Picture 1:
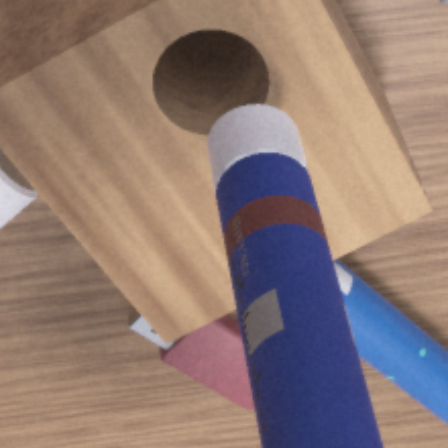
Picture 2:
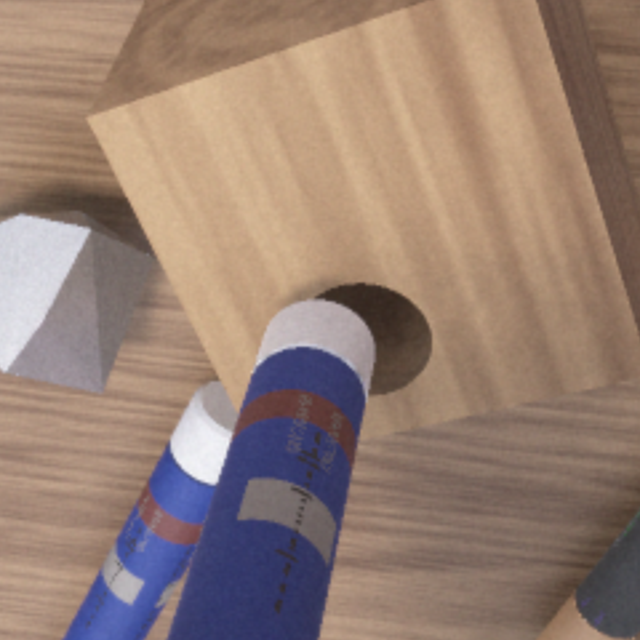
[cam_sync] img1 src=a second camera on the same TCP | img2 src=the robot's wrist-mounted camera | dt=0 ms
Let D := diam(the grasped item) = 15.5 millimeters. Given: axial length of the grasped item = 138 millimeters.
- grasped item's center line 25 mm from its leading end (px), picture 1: (274, 237)
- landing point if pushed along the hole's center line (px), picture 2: (328, 305)
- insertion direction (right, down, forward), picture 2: [0.20, -0.66, 0.73]
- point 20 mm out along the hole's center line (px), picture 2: (347, 427)
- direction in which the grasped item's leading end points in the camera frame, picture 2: [0.21, -0.58, 0.79]
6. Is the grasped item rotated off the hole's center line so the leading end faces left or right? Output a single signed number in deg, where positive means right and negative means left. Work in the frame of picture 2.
1.1
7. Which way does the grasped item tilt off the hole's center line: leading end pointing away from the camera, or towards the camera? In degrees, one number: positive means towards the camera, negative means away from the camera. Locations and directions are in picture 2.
-5.9
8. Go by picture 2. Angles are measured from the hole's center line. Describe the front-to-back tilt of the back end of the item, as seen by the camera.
Leaning toward the camera
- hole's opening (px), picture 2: (363, 341)
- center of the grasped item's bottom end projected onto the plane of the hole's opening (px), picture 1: (245, 109)
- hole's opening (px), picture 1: (211, 83)
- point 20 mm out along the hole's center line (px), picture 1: (223, 145)
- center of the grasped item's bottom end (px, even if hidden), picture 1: (252, 139)
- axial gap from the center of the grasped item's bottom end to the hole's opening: 10 mm
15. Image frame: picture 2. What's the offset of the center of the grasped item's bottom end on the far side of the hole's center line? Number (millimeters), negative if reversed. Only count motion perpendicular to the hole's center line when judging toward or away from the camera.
-5
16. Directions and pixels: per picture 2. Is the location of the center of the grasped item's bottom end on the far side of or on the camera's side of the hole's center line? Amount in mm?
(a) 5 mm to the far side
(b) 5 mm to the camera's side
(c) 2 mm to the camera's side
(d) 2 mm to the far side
b
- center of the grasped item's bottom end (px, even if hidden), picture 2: (319, 346)
